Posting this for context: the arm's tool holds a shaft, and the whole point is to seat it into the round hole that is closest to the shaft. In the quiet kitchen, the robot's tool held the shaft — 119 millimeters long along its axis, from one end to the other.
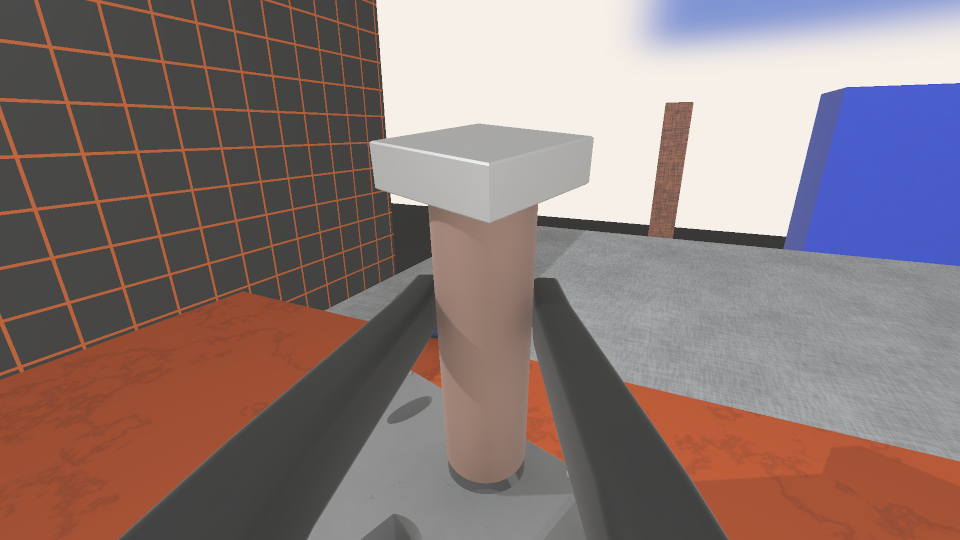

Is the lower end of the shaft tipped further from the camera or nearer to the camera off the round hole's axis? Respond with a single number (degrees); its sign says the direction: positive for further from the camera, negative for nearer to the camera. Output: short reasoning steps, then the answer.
If it were straight, the shaft would be seen about 47° from end-on
It's seen about 39° from end-on
Its top leans 47 - 39 = 8° nearer to the camera, so its lower end points further from the camera
Answer: 8
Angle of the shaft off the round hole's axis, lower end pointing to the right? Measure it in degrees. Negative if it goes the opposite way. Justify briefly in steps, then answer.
Lower end at (485, 450)
50 mm back along its center line: (484, 349)
If it were straight, that would be at (486, 337)
The difference has a component of 1.3 px to the left
At about 2.89 px/mm, that's 1.3 / 2.89 = 0.4 mm
Its top leans asin(0.4 / 50) = 0° that way
Answer: 0
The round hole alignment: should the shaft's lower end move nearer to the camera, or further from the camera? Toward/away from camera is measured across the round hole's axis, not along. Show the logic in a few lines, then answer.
Lower end at (485, 450), round hole at (486, 462)
Gap along the axis ≈ 7.8 mm
Pushed straight in, it lands at (485, 466)
Its miss has a component of 4.4 px nearer to the camera
Scale that way ≈ 1.92 px/mm
Offset = 4.4 / 1.92 = 2.3 mm
Answer: Further
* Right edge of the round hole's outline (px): (524, 462)
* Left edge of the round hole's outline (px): (448, 461)
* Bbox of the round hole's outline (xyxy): [448, 435, 524, 494]
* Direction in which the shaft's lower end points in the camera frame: [0.01, 0.89, 0.46]
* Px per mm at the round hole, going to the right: 2.5
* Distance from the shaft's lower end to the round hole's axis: 2.3 mm
